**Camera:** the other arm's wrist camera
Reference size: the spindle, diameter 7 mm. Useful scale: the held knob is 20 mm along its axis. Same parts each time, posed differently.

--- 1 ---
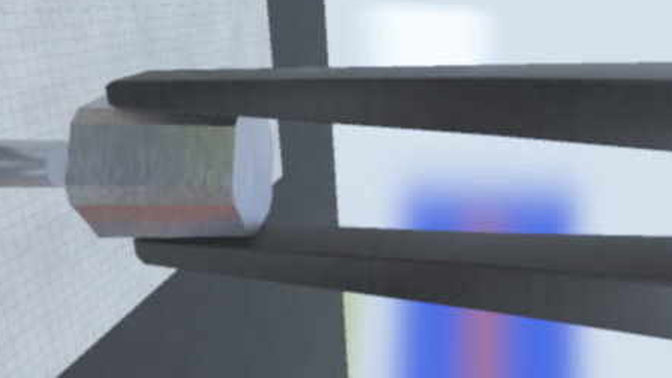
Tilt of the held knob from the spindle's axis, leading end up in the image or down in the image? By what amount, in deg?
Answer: 0 degrees
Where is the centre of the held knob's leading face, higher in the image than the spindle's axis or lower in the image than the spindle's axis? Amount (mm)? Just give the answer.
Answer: 0 mm
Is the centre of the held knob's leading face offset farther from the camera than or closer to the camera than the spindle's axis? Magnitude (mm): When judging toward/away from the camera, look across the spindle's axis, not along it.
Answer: 0 mm
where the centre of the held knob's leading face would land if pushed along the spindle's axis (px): (61, 163)
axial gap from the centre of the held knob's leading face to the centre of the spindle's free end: 6 mm

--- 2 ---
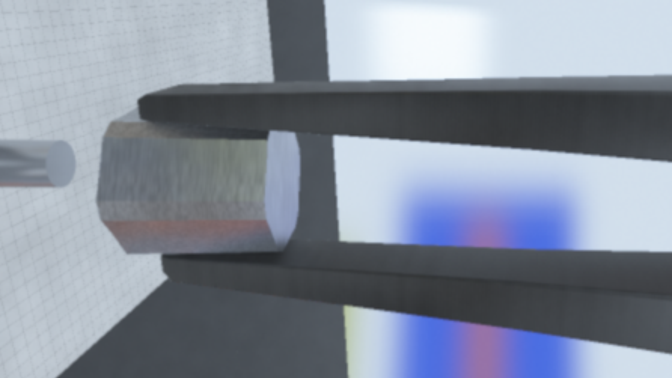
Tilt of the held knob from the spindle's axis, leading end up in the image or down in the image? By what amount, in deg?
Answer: 0 degrees
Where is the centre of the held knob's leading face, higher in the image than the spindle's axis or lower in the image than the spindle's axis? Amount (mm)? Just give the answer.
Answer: lower, 2 mm
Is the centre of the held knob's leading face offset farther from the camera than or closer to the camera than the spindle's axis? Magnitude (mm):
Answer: closer, 2 mm
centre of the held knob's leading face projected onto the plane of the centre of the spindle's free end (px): (51, 178)
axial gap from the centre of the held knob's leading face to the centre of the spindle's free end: 11 mm

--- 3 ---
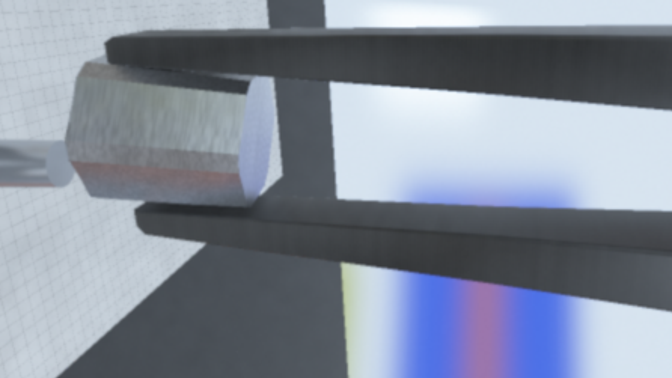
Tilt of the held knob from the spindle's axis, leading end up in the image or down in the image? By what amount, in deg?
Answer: up, 5 degrees
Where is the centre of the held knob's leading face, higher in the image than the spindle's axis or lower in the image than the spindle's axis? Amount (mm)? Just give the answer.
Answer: higher, 6 mm
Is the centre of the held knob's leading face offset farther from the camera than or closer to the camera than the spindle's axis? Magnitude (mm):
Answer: closer, 2 mm
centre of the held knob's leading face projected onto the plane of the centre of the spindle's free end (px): (51, 122)
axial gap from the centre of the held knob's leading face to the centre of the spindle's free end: 7 mm

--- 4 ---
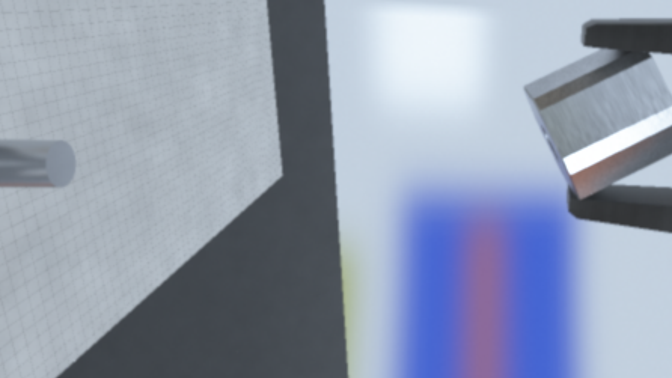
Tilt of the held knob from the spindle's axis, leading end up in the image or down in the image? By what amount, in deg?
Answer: down, 27 degrees
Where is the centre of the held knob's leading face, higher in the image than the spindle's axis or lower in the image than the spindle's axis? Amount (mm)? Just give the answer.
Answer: higher, 4 mm
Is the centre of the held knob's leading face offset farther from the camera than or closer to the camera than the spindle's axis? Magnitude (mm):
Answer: closer, 1 mm
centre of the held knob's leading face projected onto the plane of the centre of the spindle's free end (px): (55, 133)
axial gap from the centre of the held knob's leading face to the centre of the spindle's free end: 73 mm
